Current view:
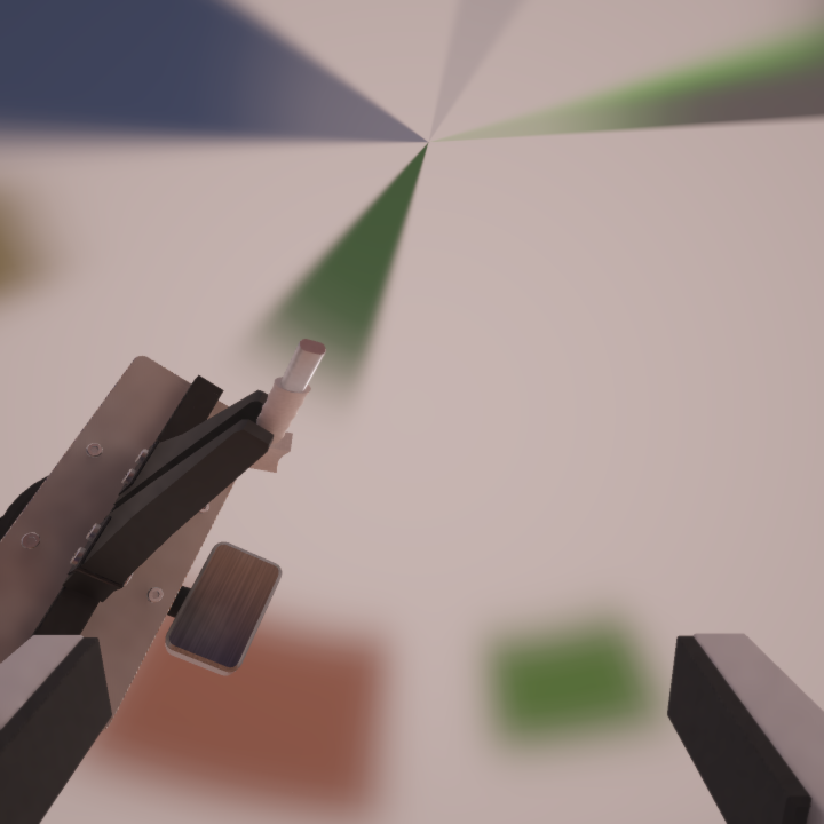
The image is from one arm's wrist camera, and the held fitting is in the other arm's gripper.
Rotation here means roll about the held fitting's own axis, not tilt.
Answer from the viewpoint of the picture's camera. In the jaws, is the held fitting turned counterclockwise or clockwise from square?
counterclockwise
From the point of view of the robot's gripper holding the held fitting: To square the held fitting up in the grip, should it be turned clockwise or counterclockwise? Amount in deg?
15.6 degrees counterclockwise
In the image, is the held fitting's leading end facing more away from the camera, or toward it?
toward
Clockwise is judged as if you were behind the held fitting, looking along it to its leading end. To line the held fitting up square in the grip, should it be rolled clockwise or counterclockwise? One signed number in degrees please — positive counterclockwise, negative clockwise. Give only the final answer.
15.6
